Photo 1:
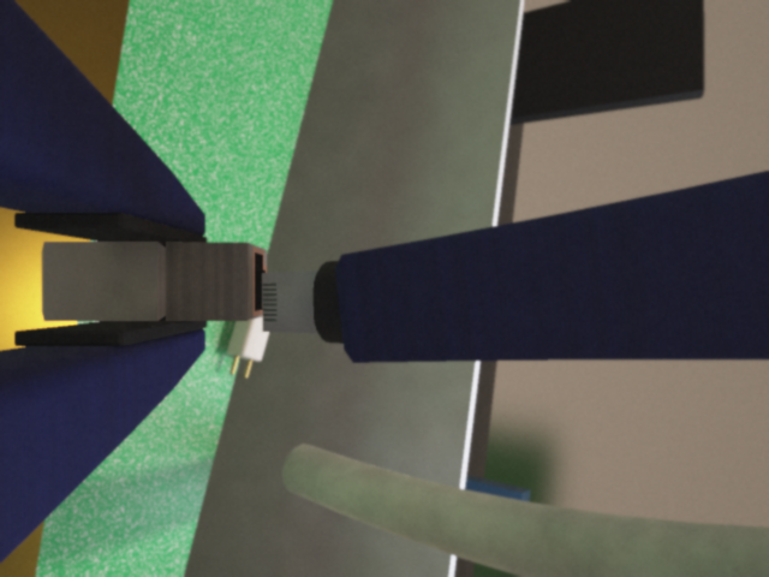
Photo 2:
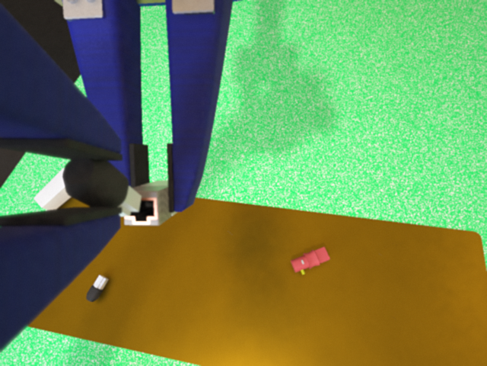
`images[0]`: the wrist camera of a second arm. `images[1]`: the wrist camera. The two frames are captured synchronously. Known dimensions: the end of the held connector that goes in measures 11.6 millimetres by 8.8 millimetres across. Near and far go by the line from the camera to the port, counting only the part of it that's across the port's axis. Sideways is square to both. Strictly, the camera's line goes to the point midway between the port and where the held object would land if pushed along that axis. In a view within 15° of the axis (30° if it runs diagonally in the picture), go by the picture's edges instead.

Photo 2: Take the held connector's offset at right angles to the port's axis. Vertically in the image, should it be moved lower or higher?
Lower
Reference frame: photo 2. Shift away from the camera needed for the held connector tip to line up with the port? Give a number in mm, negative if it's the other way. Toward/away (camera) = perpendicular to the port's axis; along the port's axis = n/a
-2.7
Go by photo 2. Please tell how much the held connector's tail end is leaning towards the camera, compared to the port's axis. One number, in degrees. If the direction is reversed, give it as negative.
13
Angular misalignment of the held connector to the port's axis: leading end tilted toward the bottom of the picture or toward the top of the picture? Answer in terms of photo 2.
Down
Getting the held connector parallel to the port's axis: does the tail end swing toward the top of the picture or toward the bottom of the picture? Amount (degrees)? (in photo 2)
Down, 26°
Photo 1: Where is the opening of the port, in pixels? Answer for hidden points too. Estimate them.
[258, 282]
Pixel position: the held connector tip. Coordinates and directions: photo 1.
[272, 301]
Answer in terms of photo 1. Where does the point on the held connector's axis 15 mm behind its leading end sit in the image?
[333, 301]
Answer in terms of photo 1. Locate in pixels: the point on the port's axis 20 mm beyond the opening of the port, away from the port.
[353, 282]
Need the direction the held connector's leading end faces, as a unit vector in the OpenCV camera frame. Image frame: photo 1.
[-0.89, 0.02, 0.46]
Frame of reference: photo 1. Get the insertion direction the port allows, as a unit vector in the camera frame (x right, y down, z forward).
[-1.00, 0.00, -0.03]
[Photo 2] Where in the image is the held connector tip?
[126, 203]
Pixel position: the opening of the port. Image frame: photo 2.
[140, 208]
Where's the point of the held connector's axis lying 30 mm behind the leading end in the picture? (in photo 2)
[83, 174]
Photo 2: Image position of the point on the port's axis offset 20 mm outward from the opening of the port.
[115, 220]
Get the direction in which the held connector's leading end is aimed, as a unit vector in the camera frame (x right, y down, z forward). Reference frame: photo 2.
[0.06, 0.37, 0.93]
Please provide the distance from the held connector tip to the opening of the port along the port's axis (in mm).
3.5 mm
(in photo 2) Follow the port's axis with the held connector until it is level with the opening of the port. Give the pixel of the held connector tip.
[130, 202]
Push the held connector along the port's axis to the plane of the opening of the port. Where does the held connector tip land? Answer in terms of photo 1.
[255, 301]
